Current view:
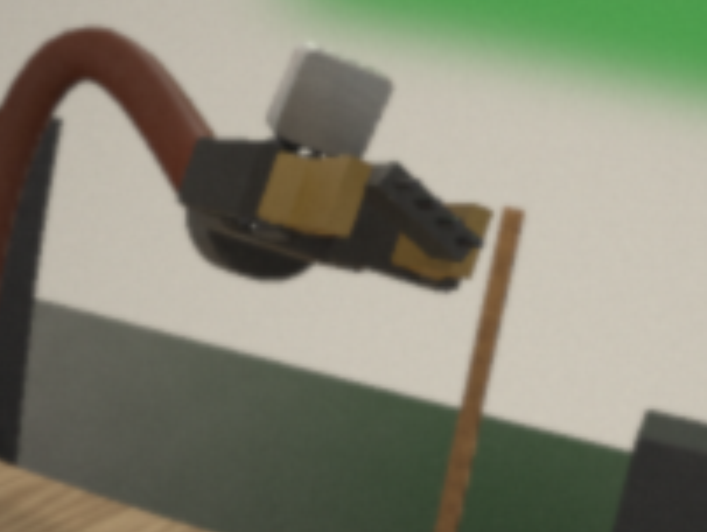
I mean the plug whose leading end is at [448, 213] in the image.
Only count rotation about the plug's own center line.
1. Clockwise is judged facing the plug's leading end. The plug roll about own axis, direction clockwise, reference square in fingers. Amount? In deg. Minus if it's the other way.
21
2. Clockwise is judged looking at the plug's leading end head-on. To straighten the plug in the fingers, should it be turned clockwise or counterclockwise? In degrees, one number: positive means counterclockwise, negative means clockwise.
21
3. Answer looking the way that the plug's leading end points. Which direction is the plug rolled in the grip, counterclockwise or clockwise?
counterclockwise
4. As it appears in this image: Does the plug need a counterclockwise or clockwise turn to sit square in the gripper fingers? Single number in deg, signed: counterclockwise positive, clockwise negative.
21
